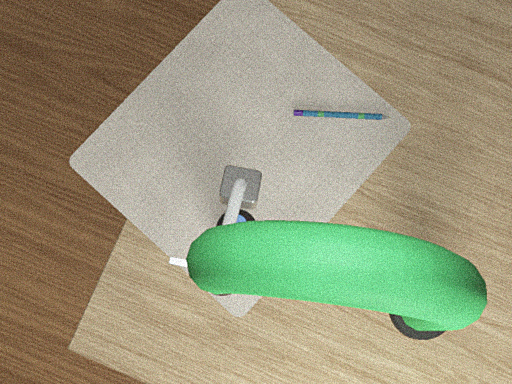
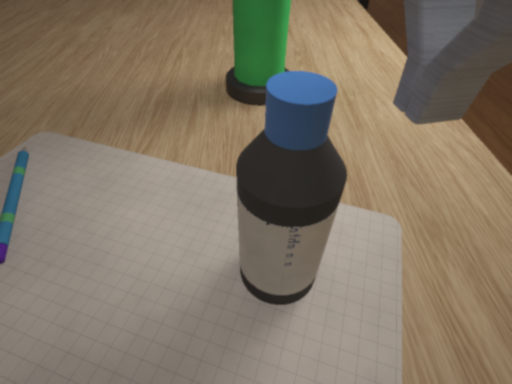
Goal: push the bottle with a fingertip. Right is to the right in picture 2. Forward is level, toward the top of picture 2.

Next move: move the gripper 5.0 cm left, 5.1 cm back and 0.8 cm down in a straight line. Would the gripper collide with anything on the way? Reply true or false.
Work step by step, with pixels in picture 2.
Path of the gripper's tip: (425, 110) to (334, 202)
Height above the table: 12.4 cm to 11.5 cm
Nothing is in the way.
Answer: false
